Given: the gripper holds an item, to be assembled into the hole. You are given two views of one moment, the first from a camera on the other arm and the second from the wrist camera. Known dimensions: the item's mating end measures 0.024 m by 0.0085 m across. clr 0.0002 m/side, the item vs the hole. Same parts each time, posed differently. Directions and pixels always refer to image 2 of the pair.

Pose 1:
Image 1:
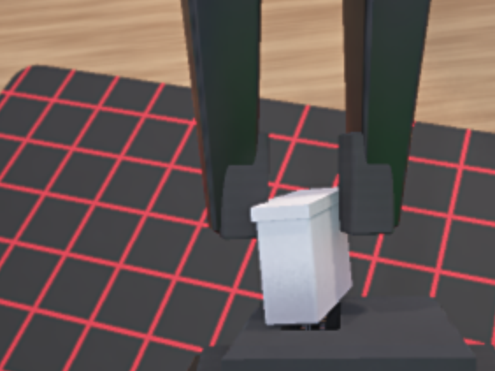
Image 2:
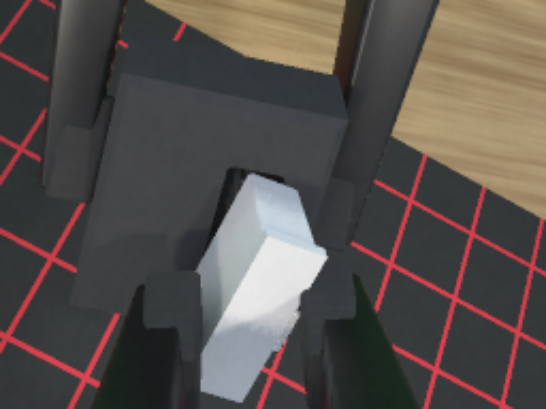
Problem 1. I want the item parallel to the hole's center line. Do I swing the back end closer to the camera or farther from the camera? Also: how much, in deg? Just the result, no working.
2.0° farther
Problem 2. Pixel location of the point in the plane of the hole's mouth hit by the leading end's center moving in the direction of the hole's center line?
[238, 238]
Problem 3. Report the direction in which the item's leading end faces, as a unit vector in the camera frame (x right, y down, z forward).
[-0.15, -0.33, 0.93]

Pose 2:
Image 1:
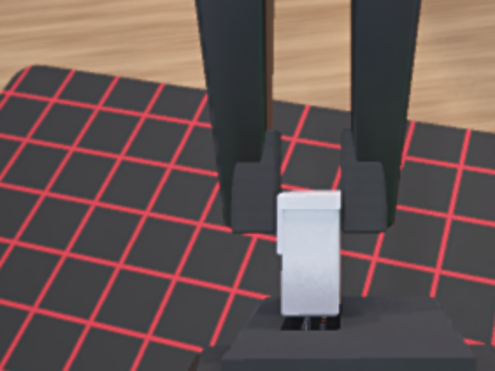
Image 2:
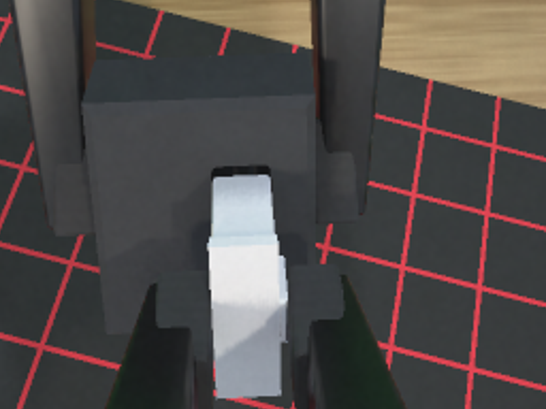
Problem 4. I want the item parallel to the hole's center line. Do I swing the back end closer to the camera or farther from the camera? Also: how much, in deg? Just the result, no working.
0.0°
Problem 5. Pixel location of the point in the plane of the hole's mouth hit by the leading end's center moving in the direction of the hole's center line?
[243, 233]
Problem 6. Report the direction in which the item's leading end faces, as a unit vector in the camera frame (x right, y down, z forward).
[-0.05, -0.37, 0.93]

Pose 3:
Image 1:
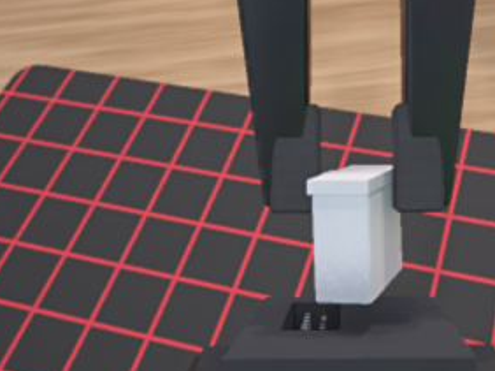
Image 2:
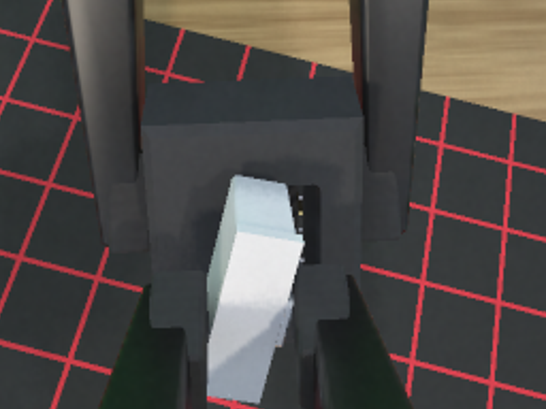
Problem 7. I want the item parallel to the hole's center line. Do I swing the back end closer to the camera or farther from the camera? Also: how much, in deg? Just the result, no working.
4.7° farther
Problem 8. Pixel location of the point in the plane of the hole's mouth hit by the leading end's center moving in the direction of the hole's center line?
[241, 226]
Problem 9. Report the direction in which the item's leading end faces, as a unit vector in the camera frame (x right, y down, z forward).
[-0.08, -0.27, 0.96]

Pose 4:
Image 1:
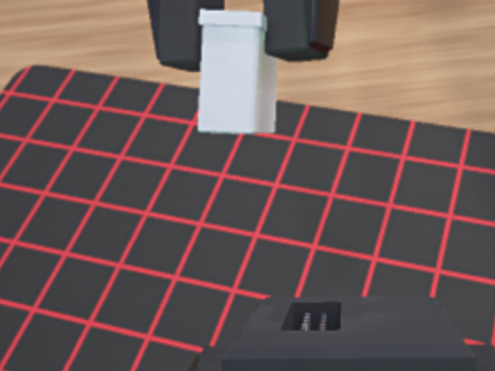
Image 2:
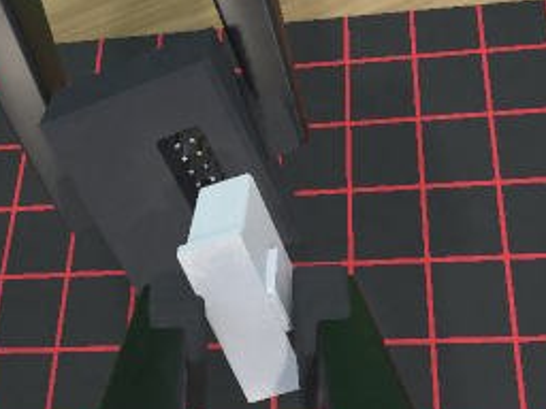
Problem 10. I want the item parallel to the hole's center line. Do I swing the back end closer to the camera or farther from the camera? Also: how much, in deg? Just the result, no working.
1.7° farther
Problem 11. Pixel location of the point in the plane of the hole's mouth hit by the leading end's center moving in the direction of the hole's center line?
[254, 145]
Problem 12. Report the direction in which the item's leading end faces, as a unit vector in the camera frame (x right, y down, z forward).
[0.04, -0.32, 0.95]
